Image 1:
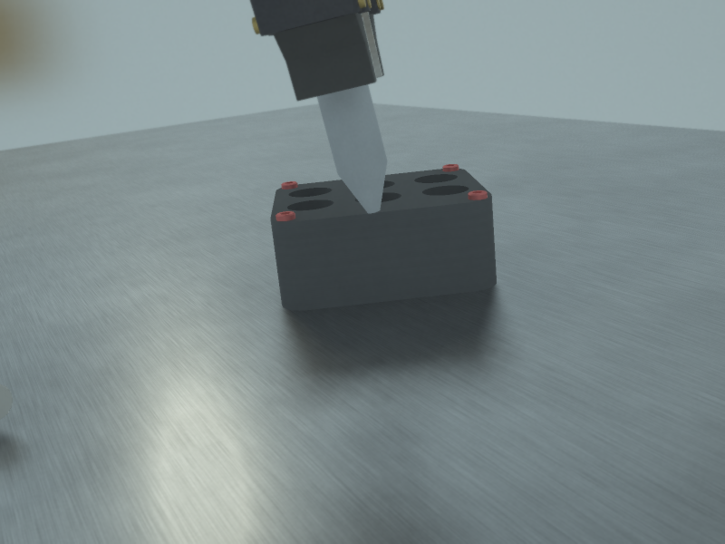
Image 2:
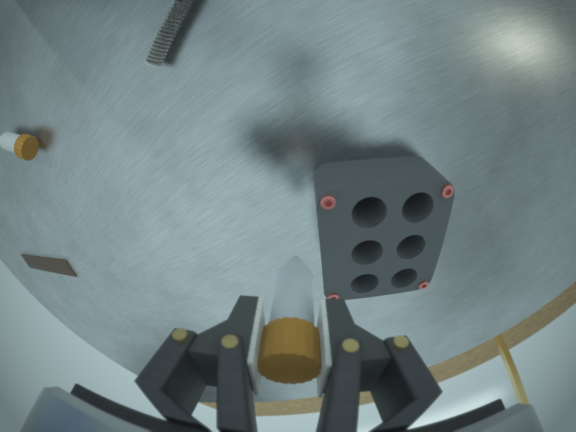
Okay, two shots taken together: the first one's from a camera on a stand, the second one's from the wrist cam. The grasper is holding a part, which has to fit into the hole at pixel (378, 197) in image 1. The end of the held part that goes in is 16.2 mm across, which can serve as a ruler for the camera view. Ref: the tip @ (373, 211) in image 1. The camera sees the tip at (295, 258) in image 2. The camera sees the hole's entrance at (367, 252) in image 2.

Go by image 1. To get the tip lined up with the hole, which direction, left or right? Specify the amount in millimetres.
right, 2 mm

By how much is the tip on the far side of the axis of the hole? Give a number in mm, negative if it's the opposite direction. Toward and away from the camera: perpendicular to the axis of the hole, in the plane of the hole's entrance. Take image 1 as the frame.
-37

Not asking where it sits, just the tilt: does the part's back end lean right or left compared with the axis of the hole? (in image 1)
left

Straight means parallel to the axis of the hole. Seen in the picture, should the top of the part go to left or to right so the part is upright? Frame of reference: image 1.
right
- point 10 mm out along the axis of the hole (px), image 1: (375, 170)
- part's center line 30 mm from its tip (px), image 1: (349, 119)
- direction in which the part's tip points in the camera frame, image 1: [0.25, 0.93, 0.27]
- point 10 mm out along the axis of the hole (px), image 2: (371, 266)
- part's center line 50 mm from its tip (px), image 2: (290, 340)
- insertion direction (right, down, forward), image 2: [0.05, -0.55, 0.83]
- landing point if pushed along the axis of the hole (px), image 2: (295, 254)
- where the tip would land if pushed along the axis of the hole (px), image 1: (374, 221)

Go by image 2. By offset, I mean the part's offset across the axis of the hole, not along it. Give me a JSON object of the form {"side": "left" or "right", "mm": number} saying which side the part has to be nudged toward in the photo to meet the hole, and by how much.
{"side": "right", "mm": 37}

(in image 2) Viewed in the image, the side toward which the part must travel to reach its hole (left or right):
Right
